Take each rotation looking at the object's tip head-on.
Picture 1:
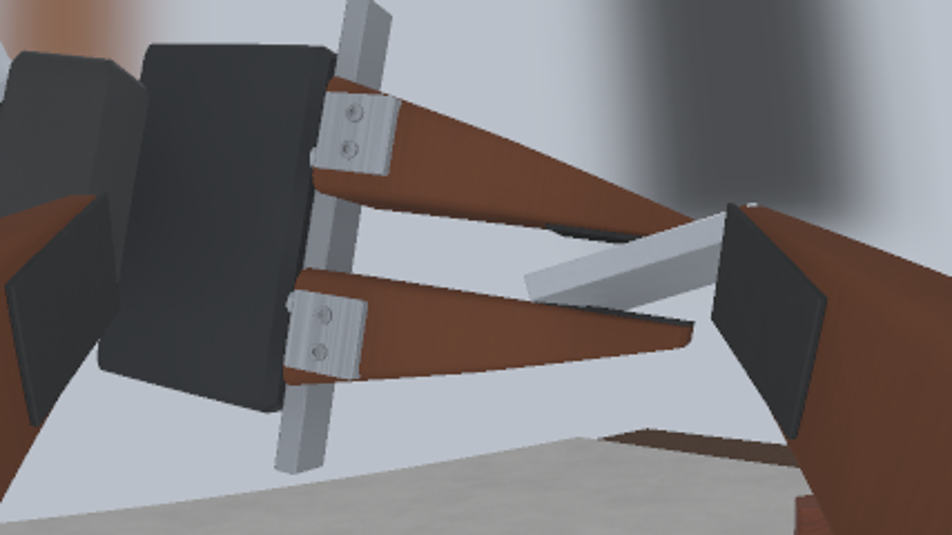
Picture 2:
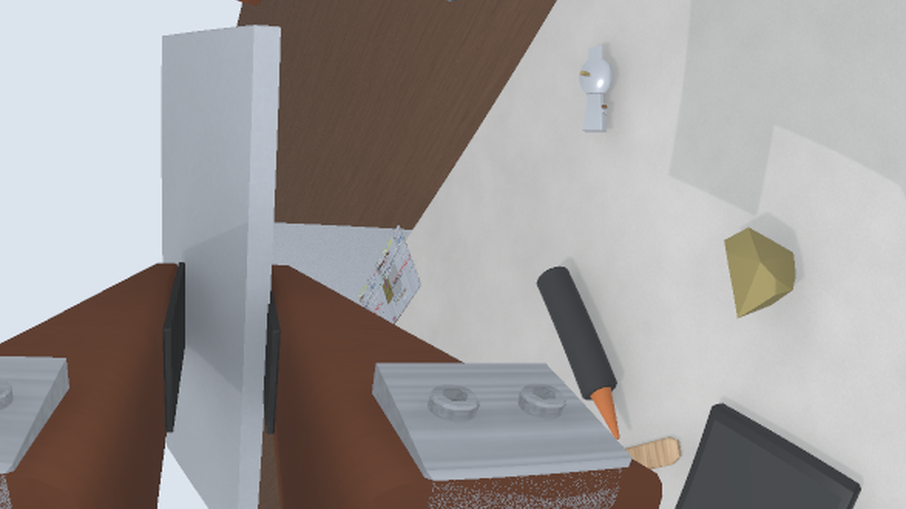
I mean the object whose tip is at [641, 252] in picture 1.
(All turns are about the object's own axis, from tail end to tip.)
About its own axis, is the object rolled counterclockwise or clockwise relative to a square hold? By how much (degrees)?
25° counterclockwise
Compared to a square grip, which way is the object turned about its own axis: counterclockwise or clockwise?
Counterclockwise
